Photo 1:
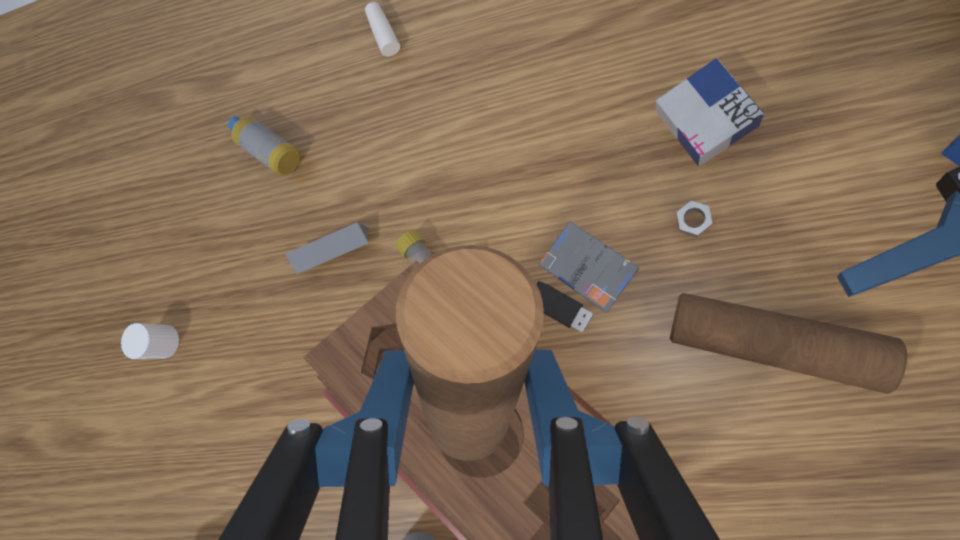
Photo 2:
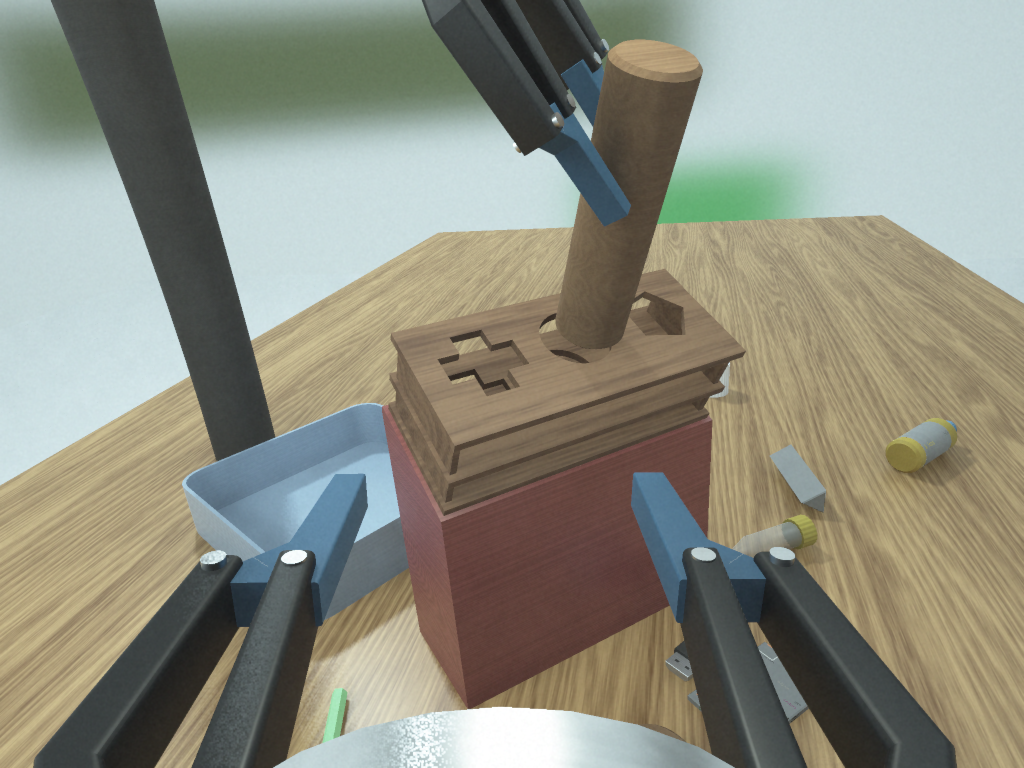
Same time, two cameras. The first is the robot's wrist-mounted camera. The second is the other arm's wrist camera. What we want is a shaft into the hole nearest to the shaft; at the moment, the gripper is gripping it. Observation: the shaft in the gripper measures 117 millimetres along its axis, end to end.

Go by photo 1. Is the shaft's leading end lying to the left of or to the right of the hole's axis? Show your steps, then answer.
Tip at (468, 419), hole at (480, 432)
Gap along the axis ≈ 2.9 mm
Pushed straight in, it lands at (468, 421)
Its miss has a component of 12.4 px left
Scale that way ≈ 2.57 px/mm
Offset = 12.4 / 2.57 = 4.8 mm
Answer: left
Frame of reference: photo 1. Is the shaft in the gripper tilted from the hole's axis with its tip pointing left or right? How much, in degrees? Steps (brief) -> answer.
Tip at (468, 419)
50 mm back along its center line: (468, 387)
If it were straight, that would be at (468, 378)
The difference has a component of 0.8 px right
At about 3.21 px/mm, that's 0.8 / 3.21 = 0.2 mm
Its tail end leans asin(0.2 / 50) = 0° that way
Answer: 0°
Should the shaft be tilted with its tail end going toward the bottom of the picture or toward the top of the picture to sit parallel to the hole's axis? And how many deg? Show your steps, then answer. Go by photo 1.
Tip at (468, 419)
50 mm back along its center line: (468, 387)
If it were straight, that would be at (468, 378)
The difference has a component of 9.1 px toward the bottom of the picture
At about 3.11 px/mm, that's 9.1 / 3.11 = 2.9 mm
Its tail end leans asin(2.9 / 50) = 3° that way, so its tip points toward the top of the picture
Answer: up, 3°
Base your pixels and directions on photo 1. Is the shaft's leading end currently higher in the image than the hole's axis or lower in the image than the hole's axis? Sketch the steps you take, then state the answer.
Tip at (468, 419), hole at (480, 432)
Gap along the axis ≈ 2.9 mm
Pushed straight in, it lands at (468, 421)
Its miss has a component of 11.2 px toward the top of the picture
Scale that way ≈ 2.58 px/mm
Offset = 11.2 / 2.58 = 4.3 mm
Answer: higher
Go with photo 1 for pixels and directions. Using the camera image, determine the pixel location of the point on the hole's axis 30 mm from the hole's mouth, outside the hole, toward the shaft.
(482, 411)
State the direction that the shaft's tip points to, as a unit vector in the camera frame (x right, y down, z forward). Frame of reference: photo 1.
[-0.02, 0.43, 0.90]
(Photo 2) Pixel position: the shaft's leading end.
(588, 328)
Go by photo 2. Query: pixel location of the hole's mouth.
(575, 336)
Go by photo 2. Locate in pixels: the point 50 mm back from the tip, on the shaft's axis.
(612, 233)
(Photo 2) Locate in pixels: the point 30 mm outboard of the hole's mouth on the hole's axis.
(592, 284)
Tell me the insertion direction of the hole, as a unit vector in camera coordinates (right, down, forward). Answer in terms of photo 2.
[-0.16, 0.67, 0.72]
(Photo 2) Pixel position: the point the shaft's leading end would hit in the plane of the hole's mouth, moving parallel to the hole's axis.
(587, 333)
